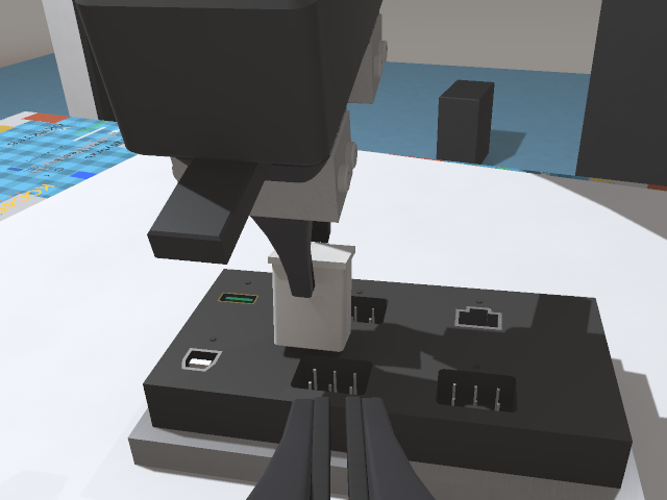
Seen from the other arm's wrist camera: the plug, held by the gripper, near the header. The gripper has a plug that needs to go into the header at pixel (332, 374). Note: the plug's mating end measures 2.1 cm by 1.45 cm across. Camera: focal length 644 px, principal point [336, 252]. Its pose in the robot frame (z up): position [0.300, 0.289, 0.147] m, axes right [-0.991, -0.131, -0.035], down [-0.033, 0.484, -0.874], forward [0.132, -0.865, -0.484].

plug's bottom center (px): [313, 338]
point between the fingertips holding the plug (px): [312, 263]
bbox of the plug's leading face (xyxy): [273, 324, 351, 352]
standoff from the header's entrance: 2.4 mm
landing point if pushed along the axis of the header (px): [313, 344]

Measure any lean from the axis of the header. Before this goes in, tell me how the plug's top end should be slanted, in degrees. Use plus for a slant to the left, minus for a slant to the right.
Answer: +3°

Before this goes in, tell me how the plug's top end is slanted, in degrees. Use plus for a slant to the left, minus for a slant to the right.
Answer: -3°

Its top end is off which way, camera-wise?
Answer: Away from the camera.

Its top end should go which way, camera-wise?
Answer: Toward the camera.

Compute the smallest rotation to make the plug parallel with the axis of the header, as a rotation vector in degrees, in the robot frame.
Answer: [-10, 1, 0]

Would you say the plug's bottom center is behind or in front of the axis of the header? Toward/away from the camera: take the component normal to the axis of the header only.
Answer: behind

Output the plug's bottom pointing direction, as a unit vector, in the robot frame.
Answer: [0.02, 0.17, -0.99]

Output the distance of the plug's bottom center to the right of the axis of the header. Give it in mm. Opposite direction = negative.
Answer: -5.0

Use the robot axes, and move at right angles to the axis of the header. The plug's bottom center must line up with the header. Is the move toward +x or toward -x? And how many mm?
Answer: -x, 7.6 mm
